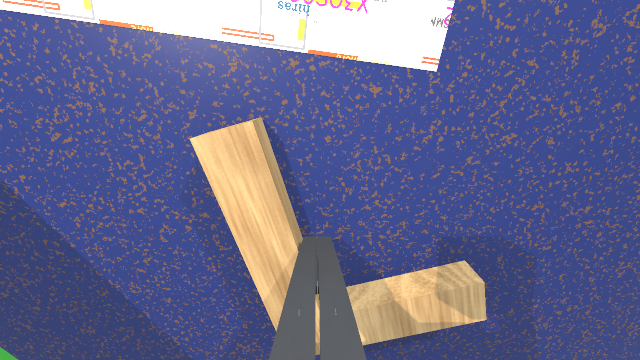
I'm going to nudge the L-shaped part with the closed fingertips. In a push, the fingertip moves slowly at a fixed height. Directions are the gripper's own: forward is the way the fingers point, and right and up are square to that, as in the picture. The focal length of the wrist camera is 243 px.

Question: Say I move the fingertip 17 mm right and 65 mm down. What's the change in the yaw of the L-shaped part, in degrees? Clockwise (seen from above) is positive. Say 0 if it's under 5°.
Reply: 0

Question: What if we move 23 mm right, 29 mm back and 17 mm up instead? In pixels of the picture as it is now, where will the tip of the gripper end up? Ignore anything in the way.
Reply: [379, 243]

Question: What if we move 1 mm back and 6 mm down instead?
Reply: [317, 251]
